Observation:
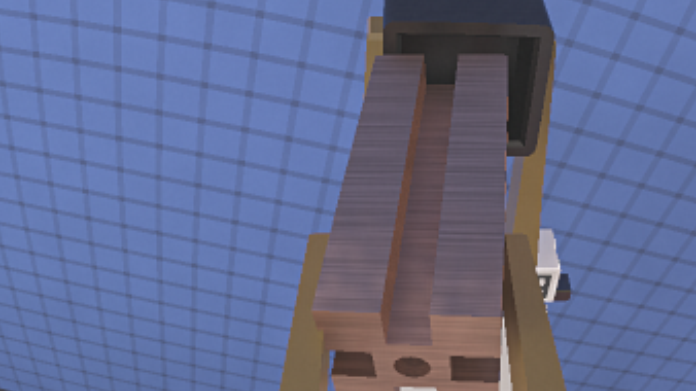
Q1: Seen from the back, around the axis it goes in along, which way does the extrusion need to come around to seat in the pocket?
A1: Clockwise

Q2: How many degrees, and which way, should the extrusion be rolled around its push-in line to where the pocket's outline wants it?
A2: 6° clockwise.

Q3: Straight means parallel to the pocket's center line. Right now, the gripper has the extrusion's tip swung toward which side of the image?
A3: Right

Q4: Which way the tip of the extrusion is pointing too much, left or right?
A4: It points too much to the right.

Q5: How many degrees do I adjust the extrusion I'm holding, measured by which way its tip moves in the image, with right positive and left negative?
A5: -7°

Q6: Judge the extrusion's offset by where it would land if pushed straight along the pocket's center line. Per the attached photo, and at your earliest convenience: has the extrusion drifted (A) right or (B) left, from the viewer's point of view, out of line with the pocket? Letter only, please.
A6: B

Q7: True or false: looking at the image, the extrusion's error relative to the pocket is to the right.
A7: False

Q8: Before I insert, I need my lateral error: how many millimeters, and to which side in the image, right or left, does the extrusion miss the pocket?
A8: 5.2 mm, left

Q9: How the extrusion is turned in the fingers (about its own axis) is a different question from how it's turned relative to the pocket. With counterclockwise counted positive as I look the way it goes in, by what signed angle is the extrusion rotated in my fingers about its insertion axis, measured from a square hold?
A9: 6°

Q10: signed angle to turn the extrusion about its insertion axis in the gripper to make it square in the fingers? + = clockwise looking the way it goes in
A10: +6°

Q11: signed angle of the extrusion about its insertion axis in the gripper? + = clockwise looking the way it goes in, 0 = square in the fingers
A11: -6°
